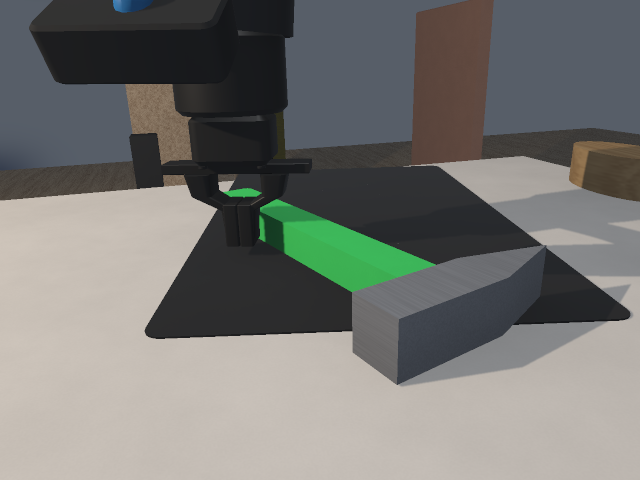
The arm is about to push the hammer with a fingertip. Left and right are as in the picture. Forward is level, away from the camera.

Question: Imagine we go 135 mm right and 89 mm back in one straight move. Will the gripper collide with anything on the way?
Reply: Yes
